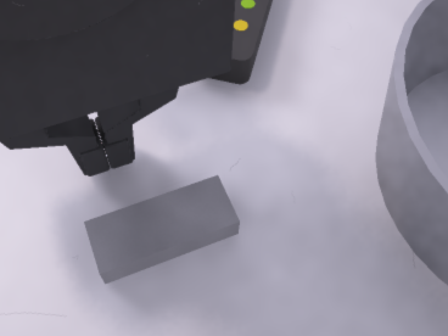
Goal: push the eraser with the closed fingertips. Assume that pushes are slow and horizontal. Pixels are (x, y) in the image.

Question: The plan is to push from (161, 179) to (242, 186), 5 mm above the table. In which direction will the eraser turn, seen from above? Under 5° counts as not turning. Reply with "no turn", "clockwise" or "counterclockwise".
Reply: clockwise
